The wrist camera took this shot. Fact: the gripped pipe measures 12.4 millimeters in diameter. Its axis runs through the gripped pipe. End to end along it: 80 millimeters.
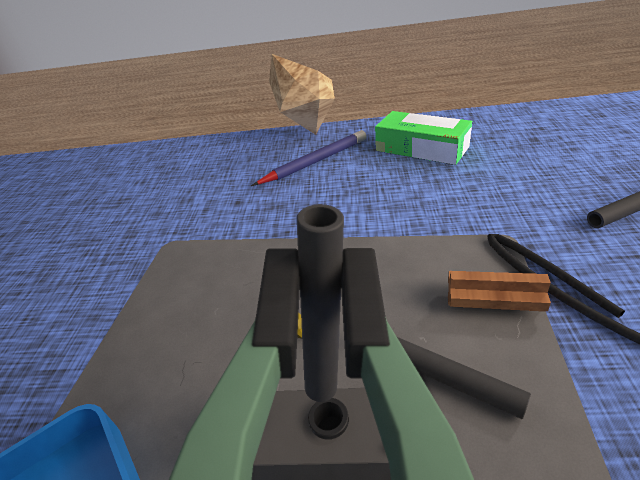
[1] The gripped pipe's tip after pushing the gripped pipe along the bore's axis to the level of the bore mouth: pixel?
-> [328, 423]
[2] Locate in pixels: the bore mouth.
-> [328, 415]
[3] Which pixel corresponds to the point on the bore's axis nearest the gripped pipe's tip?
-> [320, 379]
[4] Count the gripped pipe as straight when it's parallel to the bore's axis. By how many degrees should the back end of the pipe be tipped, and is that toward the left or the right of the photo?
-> 7°, toward the left.
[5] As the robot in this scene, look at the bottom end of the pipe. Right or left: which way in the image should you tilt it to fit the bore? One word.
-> right
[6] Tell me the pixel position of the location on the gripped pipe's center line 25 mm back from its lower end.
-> [320, 346]
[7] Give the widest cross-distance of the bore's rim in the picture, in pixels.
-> 30
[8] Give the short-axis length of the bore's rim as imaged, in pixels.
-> 28
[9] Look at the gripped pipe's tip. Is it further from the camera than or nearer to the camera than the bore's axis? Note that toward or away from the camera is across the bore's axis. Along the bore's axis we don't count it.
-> Nearer
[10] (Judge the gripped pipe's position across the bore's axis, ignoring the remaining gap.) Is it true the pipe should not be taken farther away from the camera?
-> No
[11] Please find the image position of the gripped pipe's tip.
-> [320, 386]
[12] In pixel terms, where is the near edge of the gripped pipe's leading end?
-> [323, 401]
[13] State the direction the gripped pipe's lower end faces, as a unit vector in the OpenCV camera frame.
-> [0.00, 0.78, 0.63]
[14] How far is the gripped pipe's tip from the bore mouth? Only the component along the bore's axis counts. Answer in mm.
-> 28.0 mm
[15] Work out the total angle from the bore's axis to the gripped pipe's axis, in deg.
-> 7
